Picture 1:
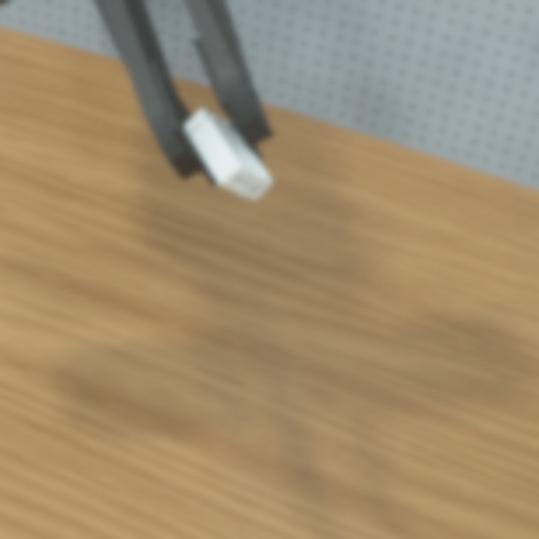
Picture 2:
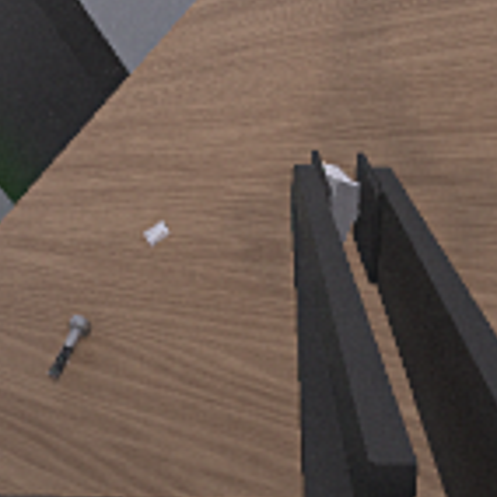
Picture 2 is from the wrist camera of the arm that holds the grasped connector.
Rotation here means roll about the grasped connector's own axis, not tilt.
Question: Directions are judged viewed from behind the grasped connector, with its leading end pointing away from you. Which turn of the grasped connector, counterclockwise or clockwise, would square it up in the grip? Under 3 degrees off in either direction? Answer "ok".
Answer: Counterclockwise
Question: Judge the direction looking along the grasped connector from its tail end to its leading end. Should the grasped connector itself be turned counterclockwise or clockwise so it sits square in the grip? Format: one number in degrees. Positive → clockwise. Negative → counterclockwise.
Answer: -17.1
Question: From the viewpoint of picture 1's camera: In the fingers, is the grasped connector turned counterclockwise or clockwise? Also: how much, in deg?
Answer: Counterclockwise, 17.1 degrees
